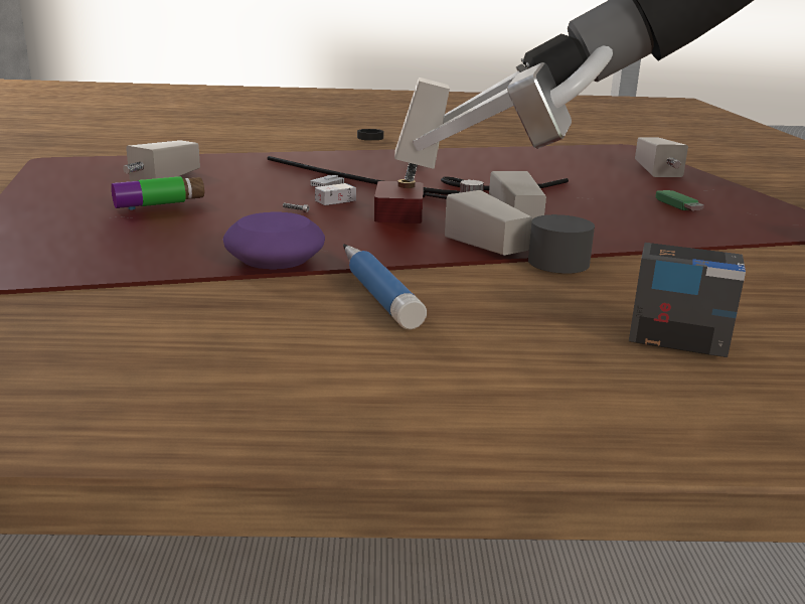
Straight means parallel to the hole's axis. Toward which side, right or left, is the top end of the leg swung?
right
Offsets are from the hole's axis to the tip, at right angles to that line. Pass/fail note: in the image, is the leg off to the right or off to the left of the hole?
Off to the right
